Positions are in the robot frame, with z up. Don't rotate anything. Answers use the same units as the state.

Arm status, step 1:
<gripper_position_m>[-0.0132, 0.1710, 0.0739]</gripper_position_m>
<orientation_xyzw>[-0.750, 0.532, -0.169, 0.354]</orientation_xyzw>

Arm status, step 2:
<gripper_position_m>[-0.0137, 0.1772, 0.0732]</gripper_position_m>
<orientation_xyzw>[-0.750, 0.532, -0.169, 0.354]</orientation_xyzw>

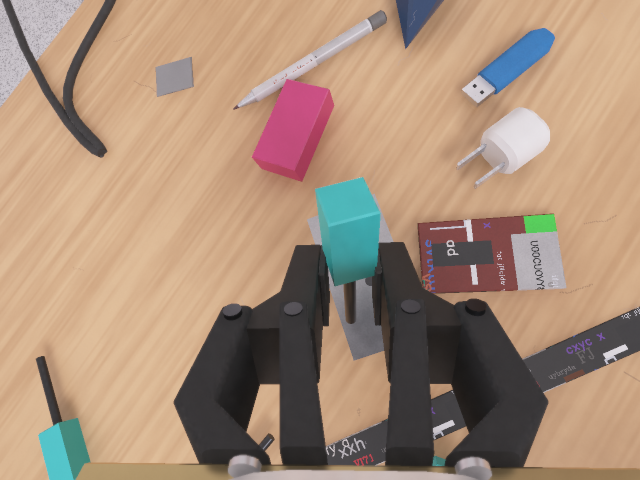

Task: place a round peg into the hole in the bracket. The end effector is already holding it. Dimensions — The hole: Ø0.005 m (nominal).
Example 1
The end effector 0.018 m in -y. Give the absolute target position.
[-0.0137, 0.1592, 0.0732]
